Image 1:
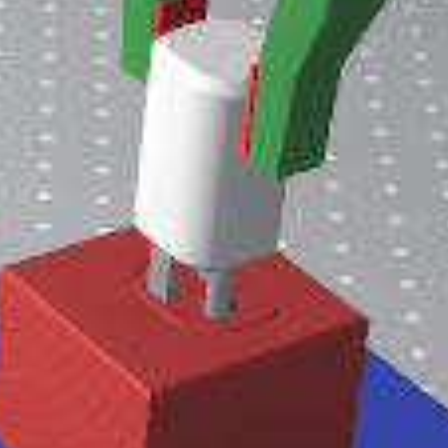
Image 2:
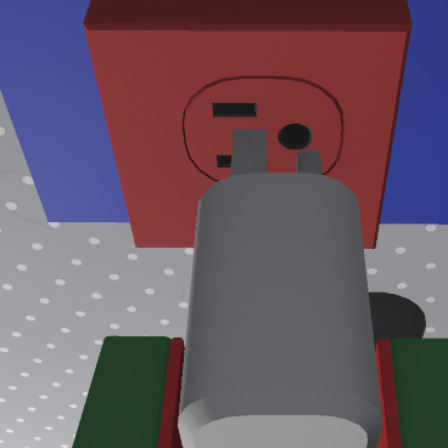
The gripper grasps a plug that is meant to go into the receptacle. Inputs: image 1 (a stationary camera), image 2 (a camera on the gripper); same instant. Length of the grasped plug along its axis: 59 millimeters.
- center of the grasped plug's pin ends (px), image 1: (198, 301)
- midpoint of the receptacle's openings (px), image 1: (207, 290)
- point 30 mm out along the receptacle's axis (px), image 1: (221, 165)
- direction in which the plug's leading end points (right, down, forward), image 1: [-0.04, 0.88, 0.48]
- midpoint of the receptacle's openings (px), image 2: (263, 136)
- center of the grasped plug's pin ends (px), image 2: (277, 156)
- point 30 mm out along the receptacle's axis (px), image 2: (260, 261)
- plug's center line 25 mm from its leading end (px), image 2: (278, 257)
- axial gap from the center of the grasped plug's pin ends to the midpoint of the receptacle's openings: 0 mm
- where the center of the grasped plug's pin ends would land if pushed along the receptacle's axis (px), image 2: (277, 155)
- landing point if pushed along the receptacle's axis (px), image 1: (197, 302)

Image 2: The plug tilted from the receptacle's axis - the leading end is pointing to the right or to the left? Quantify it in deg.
1° left

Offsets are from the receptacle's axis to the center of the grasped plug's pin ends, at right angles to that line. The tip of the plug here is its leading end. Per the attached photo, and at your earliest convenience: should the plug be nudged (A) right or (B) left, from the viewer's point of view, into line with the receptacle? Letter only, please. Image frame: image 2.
B

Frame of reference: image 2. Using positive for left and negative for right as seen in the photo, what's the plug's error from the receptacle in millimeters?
-3 mm

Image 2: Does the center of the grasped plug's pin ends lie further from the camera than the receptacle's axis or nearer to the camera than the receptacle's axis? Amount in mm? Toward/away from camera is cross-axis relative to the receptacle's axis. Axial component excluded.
5 mm further

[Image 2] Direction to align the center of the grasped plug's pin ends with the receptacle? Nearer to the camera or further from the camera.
nearer

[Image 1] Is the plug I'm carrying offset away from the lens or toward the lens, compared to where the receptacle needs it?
It's offset toward the lens.

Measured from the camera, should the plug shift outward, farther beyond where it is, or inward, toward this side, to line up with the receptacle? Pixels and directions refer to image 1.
Outward
